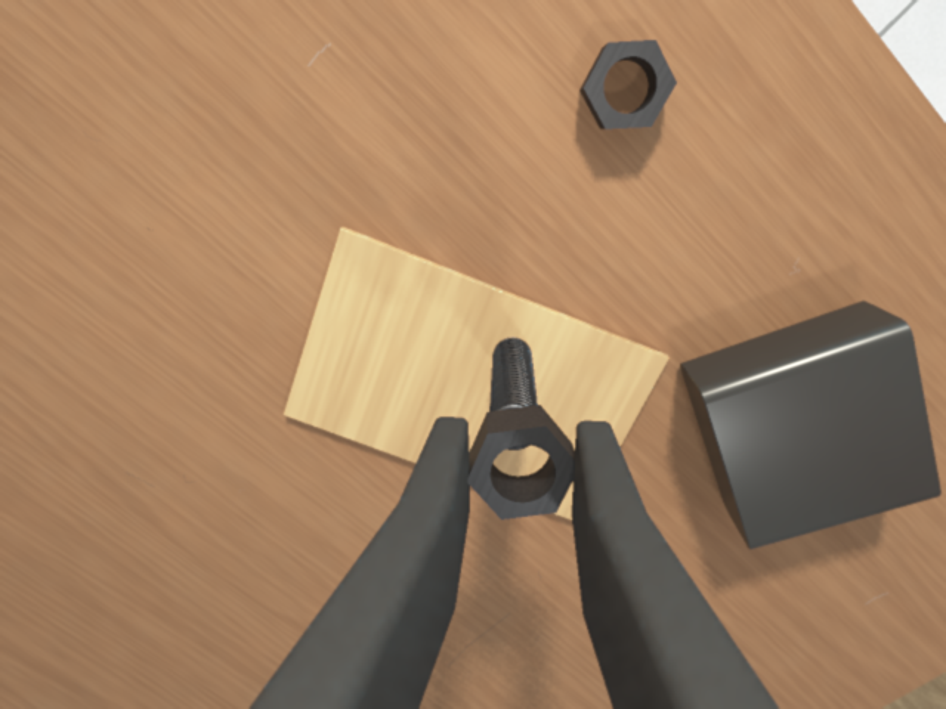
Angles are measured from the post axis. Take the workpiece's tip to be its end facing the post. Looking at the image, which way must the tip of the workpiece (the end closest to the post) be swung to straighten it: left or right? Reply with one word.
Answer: right

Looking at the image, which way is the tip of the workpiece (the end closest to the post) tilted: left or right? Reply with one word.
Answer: left

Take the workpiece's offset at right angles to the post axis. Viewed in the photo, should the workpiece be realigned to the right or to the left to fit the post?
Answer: Left

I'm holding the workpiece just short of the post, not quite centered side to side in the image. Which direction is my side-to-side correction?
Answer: Leftward.

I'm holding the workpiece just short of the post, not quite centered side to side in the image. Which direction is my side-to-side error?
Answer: Rightward.
